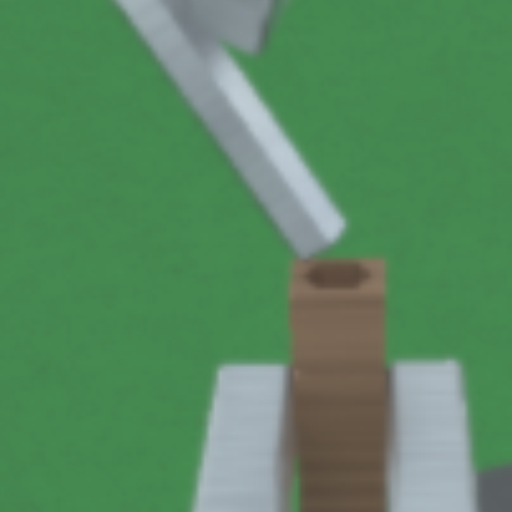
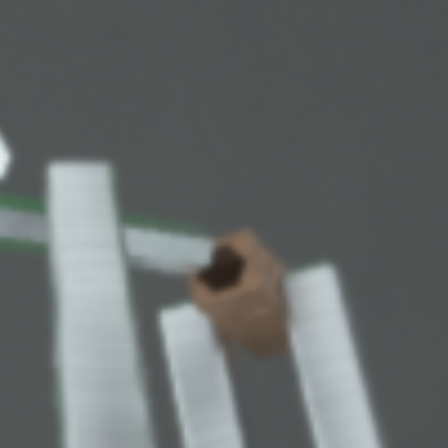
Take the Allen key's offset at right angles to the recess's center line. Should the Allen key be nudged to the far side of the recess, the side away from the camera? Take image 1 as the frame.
No
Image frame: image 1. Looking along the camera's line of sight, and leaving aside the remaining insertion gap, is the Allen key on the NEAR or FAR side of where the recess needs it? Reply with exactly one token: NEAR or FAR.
FAR
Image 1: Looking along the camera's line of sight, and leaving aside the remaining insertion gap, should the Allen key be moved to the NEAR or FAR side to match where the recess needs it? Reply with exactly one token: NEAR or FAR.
NEAR
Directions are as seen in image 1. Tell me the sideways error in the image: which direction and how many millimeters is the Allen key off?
Left, 2.0 mm
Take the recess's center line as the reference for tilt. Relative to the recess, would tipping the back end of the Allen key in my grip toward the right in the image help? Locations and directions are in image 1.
Yes
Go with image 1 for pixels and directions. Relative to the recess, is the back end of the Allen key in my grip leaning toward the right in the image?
No
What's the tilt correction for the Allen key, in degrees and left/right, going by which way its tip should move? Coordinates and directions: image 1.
31° left
